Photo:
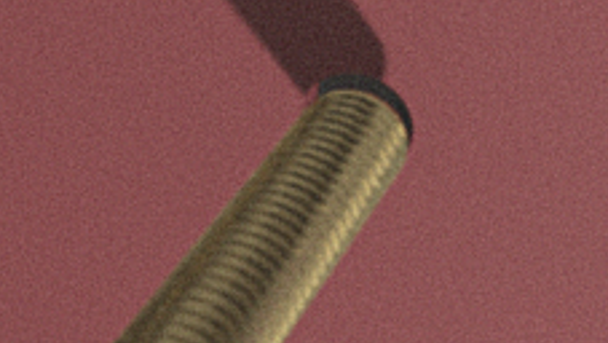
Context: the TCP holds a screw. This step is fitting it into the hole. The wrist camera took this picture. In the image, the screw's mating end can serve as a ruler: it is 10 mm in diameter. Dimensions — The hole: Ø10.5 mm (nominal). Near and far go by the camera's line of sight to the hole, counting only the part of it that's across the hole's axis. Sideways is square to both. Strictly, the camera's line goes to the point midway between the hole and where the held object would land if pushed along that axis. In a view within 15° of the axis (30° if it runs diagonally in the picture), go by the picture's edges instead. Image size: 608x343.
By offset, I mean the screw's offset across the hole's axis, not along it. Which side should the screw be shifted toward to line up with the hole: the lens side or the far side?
the far side
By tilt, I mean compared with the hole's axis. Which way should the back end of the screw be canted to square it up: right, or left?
It should be canted right.
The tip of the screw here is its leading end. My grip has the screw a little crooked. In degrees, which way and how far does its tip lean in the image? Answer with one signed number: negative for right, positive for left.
-3.4°
